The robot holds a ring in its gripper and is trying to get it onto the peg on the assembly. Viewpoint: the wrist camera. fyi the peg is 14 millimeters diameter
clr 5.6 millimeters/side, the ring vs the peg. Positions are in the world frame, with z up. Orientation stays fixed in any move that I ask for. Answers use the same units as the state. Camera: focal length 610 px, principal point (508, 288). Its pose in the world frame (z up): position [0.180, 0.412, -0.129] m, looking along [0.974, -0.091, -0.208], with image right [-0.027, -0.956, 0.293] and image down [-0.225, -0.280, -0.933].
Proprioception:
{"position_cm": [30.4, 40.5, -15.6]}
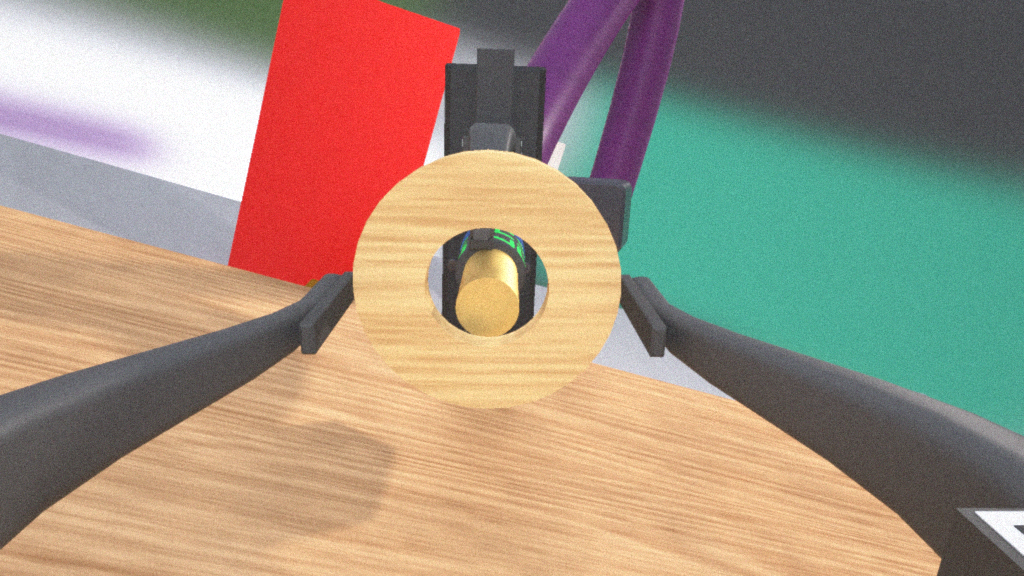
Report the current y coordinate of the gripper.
40.5

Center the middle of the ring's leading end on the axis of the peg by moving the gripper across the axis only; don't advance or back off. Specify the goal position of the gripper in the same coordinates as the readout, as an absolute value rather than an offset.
[30.5, 40.3, -16.3]
